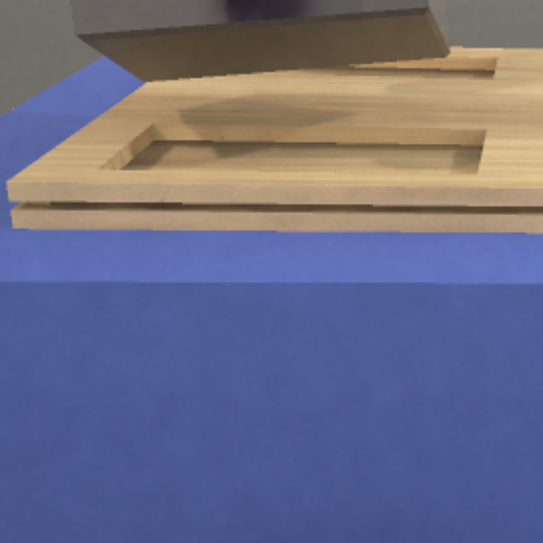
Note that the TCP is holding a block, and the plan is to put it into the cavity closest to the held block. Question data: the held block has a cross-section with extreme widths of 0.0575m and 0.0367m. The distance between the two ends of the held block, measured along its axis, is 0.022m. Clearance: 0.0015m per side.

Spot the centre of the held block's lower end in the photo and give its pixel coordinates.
(277,50)
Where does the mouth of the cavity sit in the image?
(307,147)
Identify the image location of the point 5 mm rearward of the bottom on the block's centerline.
(274,21)
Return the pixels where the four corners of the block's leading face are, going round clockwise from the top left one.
(83,41), (425,14), (445,57), (144,82)
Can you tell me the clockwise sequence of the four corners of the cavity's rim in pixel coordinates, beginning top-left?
(96,169), (152,123), (486,129), (477,174)
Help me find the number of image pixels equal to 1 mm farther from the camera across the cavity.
1.2
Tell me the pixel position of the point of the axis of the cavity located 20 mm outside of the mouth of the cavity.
(298,31)
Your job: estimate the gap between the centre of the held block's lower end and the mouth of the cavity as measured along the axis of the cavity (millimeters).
15 mm
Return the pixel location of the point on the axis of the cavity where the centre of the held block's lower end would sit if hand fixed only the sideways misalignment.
(300,59)
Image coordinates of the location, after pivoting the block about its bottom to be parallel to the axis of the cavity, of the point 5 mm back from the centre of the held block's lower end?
(275,21)
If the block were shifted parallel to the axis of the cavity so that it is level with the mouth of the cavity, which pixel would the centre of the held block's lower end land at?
(284,135)
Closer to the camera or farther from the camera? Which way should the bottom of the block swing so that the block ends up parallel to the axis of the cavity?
Farther
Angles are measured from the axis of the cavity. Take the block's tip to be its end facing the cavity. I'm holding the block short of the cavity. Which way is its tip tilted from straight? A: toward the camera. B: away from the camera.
A
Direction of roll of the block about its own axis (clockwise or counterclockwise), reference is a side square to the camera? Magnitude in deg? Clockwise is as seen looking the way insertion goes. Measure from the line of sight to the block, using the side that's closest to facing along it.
Clockwise, 9.8 degrees
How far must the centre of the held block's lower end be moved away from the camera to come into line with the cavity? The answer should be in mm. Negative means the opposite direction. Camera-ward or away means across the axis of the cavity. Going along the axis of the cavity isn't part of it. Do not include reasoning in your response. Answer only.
-11
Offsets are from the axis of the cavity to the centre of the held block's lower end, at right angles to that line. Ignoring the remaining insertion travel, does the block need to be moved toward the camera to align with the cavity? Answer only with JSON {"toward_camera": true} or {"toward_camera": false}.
{"toward_camera": true}
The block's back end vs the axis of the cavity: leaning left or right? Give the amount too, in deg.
Left, 2.6 degrees
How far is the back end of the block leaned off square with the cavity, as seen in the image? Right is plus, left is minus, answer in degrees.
-2.6°
